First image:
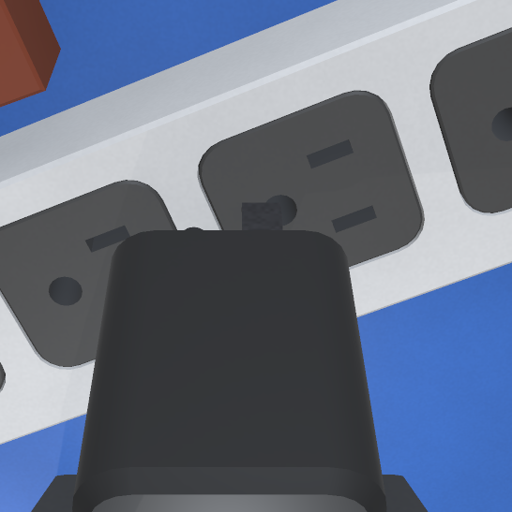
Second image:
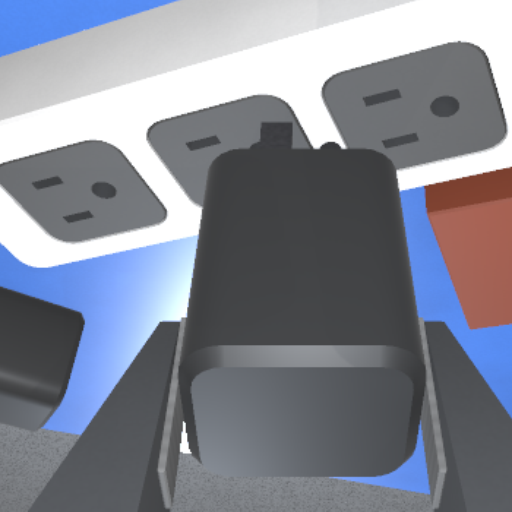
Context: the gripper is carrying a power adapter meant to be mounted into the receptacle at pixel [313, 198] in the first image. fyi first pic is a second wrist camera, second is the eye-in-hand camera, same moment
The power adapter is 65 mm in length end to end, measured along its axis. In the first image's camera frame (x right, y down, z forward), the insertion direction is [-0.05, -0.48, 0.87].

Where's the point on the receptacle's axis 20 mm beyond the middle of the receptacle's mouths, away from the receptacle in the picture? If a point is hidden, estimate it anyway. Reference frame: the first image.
(329, 254)
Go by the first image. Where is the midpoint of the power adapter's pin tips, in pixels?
(229, 237)
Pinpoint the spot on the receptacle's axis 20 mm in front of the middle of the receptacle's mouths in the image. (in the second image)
(227, 230)
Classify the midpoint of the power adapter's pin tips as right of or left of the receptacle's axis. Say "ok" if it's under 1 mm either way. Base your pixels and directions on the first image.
Left
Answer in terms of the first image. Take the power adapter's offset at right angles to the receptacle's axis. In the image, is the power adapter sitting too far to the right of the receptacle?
No
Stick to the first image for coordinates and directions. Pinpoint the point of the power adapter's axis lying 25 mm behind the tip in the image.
(229, 336)
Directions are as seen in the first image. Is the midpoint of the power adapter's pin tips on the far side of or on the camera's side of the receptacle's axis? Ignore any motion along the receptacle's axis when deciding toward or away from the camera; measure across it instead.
Far side
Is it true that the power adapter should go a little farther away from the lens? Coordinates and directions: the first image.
No
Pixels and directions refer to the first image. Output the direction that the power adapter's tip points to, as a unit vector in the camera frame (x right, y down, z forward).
[0.00, -0.61, 0.79]
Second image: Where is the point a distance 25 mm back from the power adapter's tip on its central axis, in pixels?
(302, 231)
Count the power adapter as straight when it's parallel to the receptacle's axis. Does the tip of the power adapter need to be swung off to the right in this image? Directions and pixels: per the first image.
No.
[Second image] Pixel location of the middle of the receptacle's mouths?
(237, 157)
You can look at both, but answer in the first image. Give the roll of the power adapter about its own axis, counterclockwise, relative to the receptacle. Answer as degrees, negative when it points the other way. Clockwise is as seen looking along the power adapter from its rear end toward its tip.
-21
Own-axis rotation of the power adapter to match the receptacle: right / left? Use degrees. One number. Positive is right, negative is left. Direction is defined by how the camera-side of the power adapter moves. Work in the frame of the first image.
-21
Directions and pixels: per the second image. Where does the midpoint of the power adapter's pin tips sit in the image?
(302, 149)
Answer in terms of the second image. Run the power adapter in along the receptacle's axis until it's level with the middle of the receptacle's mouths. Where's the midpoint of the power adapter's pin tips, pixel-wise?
(302, 141)
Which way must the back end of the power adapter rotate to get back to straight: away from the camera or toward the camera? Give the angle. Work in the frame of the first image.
Toward the camera, 8°
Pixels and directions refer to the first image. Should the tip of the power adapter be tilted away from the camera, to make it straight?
Yes
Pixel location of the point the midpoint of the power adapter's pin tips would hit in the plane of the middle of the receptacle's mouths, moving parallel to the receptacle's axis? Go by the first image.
(228, 230)
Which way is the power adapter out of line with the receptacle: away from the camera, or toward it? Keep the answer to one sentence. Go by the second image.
It is out of line toward the camera.
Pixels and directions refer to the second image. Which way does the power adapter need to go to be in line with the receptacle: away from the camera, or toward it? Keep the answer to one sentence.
It needs to go away from the camera.
